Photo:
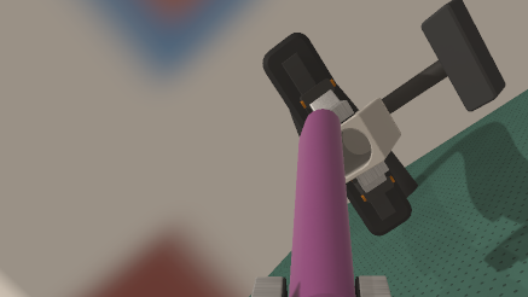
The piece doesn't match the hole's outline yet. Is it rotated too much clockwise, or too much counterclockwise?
It's rotated too much counterclockwise.
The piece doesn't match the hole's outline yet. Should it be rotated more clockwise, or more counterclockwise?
It should be rotated more clockwise.
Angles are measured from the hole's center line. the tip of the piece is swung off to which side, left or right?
left
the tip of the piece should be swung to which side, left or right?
right
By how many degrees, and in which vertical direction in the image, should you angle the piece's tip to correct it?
13° down
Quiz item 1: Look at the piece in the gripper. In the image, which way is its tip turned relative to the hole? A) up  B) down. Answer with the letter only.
A
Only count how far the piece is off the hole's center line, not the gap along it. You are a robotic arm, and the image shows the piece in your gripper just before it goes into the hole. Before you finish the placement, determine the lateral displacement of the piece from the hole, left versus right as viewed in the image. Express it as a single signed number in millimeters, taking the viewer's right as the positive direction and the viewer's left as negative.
-9 mm
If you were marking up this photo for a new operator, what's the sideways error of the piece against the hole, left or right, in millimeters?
Left, 9 mm
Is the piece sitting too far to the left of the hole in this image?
Yes
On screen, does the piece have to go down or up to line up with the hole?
Down
